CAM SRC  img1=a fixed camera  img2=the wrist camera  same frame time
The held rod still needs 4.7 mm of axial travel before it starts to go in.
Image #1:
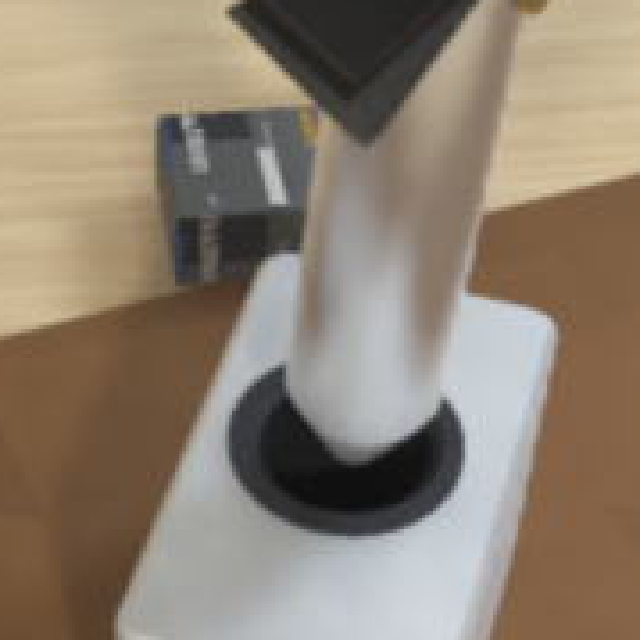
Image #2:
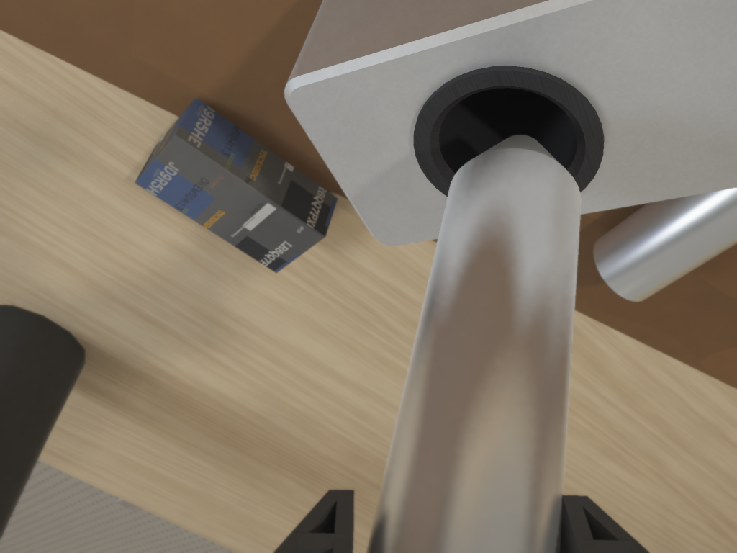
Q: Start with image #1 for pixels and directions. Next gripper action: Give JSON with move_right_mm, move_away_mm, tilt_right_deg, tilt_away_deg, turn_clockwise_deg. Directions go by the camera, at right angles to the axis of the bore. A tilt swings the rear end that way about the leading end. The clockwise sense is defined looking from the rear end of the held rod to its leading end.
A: {"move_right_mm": -1.4, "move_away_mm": 5.2, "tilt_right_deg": -2, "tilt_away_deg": 0, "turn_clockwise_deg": 0}
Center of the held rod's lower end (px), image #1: [353, 443]
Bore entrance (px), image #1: [346, 439]
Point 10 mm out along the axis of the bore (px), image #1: [350, 404]
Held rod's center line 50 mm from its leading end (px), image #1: [386, 252]
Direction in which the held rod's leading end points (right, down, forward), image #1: [-0.10, 0.57, 0.81]
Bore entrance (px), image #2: [505, 149]
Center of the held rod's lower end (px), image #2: [520, 151]
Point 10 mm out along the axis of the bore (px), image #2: [502, 177]
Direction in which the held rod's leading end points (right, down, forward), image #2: [0.22, -0.74, 0.64]
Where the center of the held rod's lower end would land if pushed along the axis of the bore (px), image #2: [522, 138]
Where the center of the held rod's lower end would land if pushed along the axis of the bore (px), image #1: [351, 460]
